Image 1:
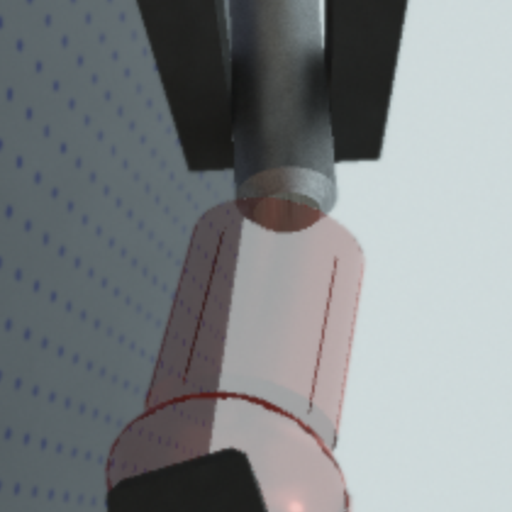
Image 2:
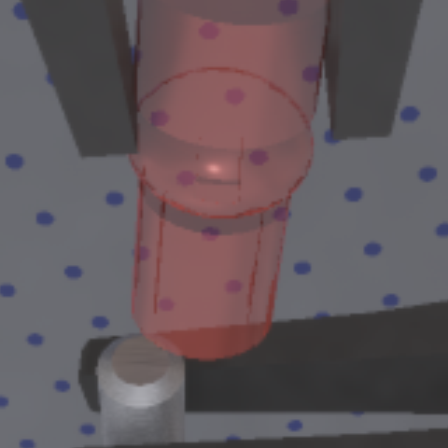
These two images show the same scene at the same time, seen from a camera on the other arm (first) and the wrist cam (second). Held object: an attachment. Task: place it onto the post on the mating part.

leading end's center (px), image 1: (277, 252)
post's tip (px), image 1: (287, 213)
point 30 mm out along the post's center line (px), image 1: (303, 462)
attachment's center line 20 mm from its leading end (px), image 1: (240, 425)
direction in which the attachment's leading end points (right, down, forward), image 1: [0.19, -0.76, 0.62]
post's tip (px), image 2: (140, 360)
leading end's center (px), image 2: (201, 310)
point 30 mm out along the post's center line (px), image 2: (134, 218)
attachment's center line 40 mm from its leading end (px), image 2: (230, 38)
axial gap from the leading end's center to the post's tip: 10.6 mm
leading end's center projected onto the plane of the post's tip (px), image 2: (201, 356)
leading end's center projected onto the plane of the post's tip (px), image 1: (273, 170)
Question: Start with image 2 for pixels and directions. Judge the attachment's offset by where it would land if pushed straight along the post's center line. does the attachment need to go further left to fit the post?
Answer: yes
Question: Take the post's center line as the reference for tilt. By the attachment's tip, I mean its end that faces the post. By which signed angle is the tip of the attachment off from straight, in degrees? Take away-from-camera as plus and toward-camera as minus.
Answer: -12°
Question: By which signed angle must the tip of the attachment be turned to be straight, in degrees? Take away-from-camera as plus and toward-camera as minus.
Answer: +12°
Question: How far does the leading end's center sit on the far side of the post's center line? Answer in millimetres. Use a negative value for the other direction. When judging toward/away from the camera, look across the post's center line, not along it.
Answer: +0.6
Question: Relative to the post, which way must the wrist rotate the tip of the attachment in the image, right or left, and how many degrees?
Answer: Right, 4 degrees
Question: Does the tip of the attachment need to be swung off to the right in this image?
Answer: Yes.
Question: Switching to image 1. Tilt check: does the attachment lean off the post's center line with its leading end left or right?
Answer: right
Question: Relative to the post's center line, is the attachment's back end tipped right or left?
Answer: left
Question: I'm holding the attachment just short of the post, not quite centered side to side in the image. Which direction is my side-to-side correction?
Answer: Rightward.
